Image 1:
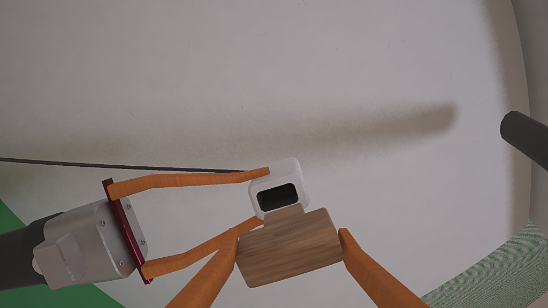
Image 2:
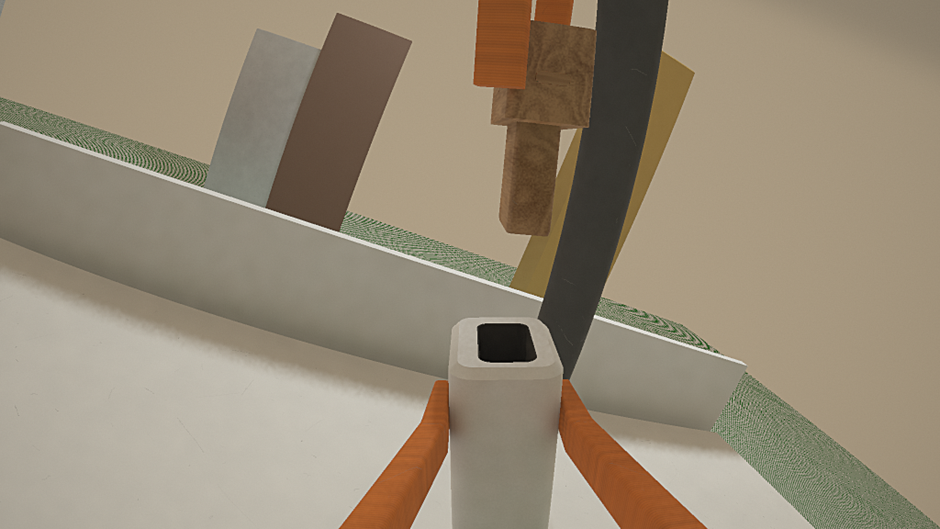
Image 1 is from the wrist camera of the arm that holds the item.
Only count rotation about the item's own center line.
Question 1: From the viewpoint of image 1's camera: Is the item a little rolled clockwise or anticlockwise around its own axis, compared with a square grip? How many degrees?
anticlockwise, 20°
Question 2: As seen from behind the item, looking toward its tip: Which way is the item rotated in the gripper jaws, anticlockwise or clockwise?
anticlockwise
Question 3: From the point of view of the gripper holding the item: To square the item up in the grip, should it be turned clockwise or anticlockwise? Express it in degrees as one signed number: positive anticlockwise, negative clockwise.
-20
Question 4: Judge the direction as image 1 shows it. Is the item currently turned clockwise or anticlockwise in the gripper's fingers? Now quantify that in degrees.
anticlockwise, 20°
